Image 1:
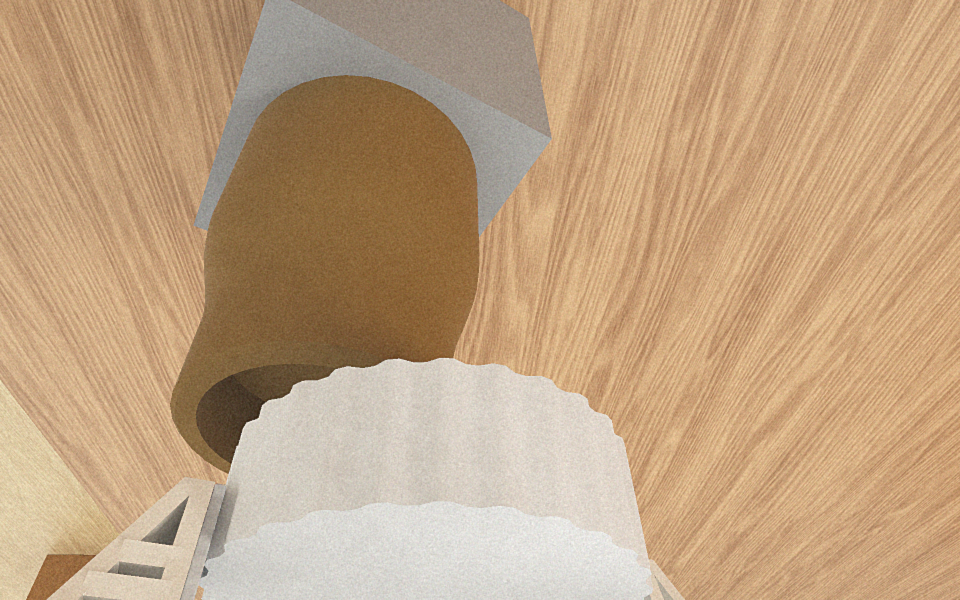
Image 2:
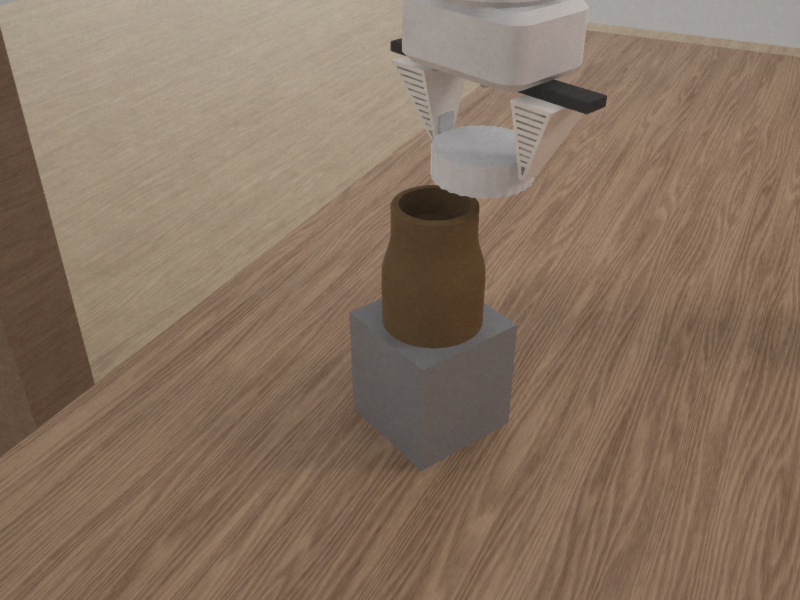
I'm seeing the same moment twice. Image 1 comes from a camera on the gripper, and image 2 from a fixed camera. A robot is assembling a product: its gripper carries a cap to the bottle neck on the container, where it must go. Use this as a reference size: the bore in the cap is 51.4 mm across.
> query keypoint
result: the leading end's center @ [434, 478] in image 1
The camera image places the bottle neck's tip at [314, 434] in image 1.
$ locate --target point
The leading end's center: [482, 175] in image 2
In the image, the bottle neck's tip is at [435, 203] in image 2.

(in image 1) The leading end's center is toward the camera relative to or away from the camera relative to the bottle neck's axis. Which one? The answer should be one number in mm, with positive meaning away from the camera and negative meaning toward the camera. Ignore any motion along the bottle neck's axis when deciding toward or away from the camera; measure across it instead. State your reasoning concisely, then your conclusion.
Image 1: leading end at [434, 478], bottle neck at [314, 434]
Image 2: leading end at [482, 175], bottle neck at [435, 203]
Let g be the gap along the axis, d the offset away from image 1's camera, and s the offset to the right in image 1
s ≈ 20.0 mm
In image 1 it looks 4.0 mm out along the axis: 0.85 g + 0.52 d - 0.05 s = 4.0
In image 2 it looks 15.8 mm out along the axis: 0.89 g - 0.39 d - 0.23 s = 15.8
Solving: g = 15.8 mm, d = -16.2 mm
So: -16.2

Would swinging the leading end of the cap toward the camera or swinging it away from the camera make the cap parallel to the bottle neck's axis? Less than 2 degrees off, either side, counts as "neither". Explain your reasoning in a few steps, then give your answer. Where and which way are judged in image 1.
Leading end at [434, 478]
10 mm back along its center line: [432, 544]
If it were straight, that would be at [432, 544]
The difference has a component of 0.0 px away from the camera
At about 3.18 px/mm, that's 0.0 / 3.18 = 0.0 mm
Its tail end leans asin(0.0 / 10) = 0° that way
So: neither

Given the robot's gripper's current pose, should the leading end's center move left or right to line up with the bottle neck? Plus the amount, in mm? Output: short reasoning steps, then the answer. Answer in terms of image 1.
Leading end at [434, 478], bottle neck at [314, 434]
Gap along the axis ≈ 15.8 mm
Pushed straight on, it lands at [437, 392]
Its miss has a component of 116.6 px right
Scale that way ≈ 5.82 px/mm
Offset = 116.6 / 5.82 = 20.0 mm
So: 20.0 mm left

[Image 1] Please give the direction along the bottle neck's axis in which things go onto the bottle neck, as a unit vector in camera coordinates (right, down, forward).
[-0.02, -0.71, 0.70]

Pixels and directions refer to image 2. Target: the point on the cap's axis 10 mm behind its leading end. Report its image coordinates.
[483, 158]

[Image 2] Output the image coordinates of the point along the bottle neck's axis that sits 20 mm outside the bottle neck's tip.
[435, 170]

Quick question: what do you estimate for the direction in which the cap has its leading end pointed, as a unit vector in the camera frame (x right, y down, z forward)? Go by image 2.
[0.00, 0.84, 0.55]

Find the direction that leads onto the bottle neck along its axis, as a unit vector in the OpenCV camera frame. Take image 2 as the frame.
[0.00, 0.84, 0.55]

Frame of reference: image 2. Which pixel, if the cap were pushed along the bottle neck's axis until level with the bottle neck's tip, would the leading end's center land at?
[480, 201]
